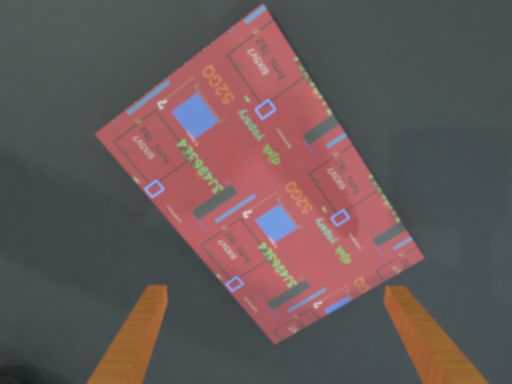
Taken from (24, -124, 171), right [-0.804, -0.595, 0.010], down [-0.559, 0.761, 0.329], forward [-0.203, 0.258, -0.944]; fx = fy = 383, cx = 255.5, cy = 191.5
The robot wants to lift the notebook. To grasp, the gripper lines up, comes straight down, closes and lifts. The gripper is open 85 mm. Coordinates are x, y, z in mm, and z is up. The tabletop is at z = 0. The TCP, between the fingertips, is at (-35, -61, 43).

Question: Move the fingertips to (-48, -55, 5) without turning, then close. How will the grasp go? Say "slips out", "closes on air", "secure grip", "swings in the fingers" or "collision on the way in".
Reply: collision on the way in

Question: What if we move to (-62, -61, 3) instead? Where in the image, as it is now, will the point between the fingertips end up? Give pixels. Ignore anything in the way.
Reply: (313, 274)
